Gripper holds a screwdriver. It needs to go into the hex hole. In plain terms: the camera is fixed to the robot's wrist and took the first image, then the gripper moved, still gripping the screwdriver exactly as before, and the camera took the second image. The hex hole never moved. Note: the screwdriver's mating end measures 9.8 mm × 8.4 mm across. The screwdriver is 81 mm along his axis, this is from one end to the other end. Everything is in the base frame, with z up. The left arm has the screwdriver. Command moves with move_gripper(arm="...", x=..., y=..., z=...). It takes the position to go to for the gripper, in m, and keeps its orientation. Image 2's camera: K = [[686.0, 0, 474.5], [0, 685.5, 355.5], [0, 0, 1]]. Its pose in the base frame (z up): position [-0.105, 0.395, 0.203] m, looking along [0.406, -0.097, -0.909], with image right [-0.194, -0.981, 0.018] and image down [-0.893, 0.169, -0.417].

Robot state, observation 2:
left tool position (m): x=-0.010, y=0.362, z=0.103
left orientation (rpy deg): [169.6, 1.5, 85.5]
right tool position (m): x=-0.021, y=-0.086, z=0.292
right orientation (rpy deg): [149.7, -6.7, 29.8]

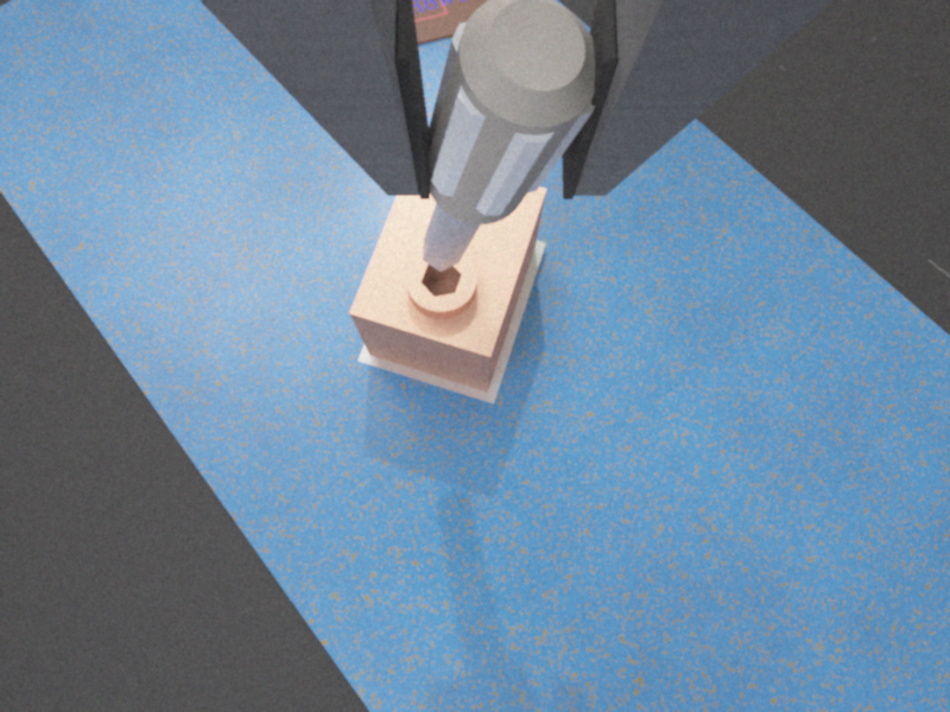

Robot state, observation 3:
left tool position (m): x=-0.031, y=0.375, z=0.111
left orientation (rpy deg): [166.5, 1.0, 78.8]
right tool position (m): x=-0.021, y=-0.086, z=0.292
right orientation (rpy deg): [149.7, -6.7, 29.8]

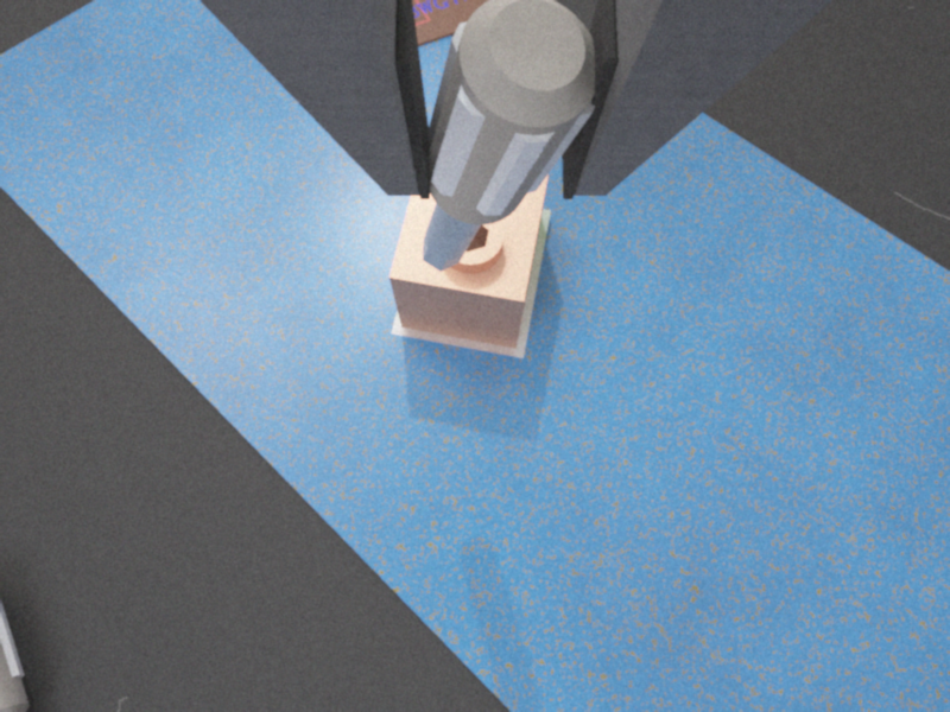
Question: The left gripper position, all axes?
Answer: x=-0.031, y=0.375, z=0.111
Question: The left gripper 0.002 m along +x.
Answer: move_gripper(arm="left", x=-0.029, y=0.375, z=0.111)
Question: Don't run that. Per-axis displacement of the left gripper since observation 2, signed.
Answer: x=-0.021, y=0.013, z=0.008
